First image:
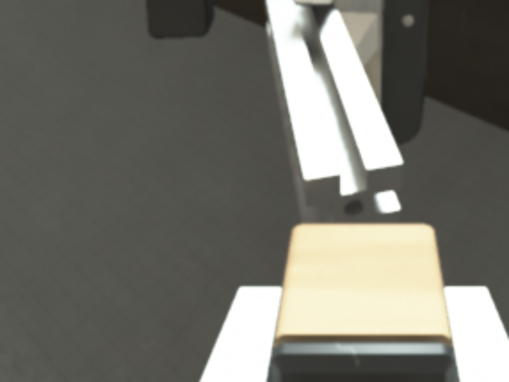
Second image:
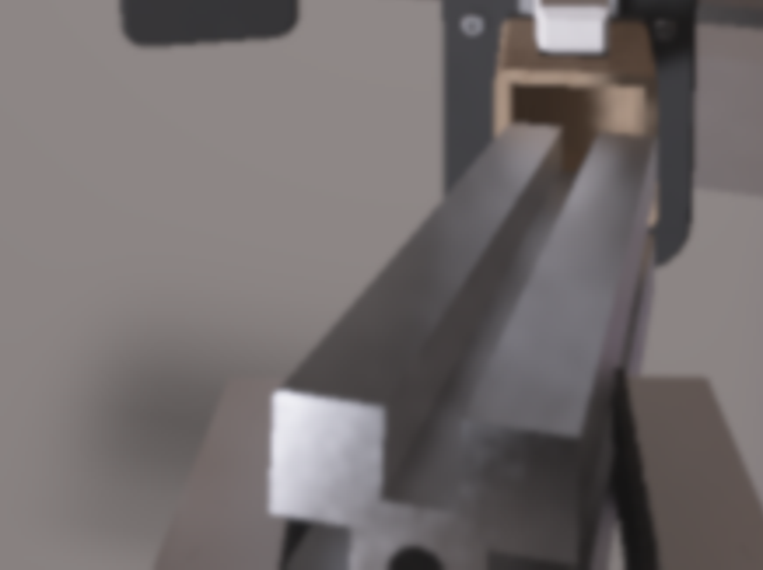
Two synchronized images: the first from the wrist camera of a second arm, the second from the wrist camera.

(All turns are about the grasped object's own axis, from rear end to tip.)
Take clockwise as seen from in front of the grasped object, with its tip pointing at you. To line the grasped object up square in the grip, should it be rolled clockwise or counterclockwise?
Clockwise
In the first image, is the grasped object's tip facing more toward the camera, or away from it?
Toward
